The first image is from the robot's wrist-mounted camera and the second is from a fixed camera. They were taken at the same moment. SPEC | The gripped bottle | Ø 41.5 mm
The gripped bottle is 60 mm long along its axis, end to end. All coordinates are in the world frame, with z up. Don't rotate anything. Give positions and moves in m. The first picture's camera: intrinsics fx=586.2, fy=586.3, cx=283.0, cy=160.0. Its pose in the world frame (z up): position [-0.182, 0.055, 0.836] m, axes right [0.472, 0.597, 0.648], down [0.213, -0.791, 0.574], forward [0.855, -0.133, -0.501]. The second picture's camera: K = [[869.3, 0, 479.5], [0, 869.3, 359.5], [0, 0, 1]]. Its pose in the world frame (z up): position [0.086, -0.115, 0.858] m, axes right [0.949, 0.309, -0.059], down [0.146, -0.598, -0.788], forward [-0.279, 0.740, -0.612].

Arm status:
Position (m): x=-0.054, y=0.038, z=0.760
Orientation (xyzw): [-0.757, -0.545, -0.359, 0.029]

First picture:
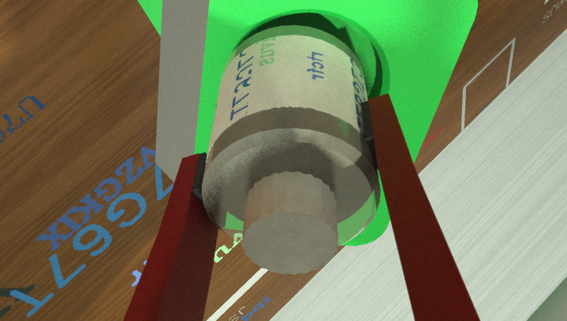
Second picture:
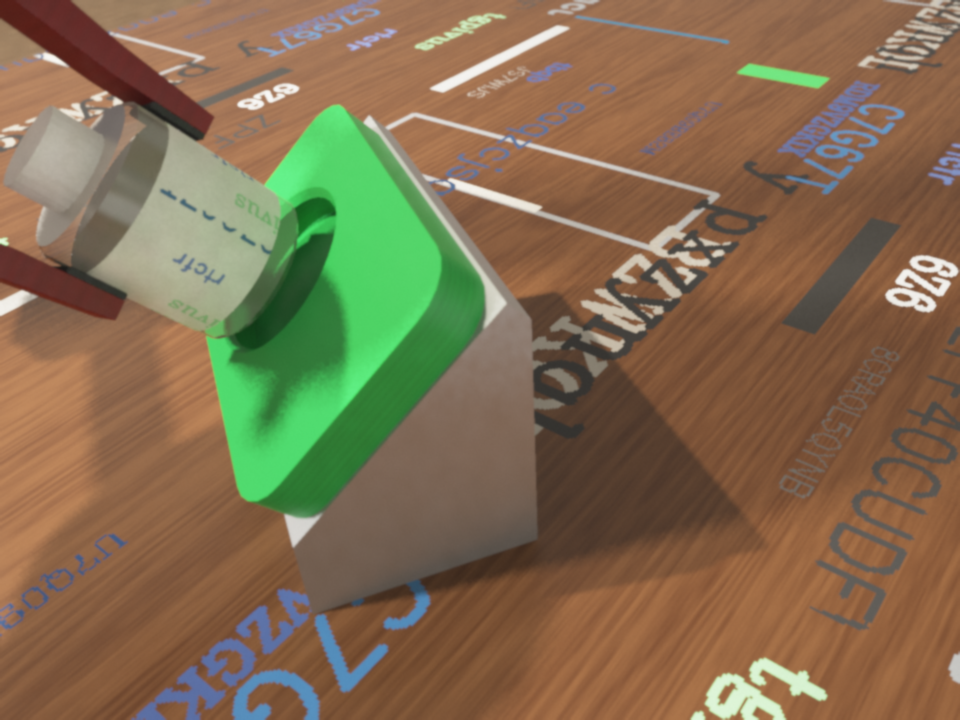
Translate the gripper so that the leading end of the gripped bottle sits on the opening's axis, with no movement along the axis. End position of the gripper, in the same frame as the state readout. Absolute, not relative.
x=-0.050, y=0.039, z=0.763
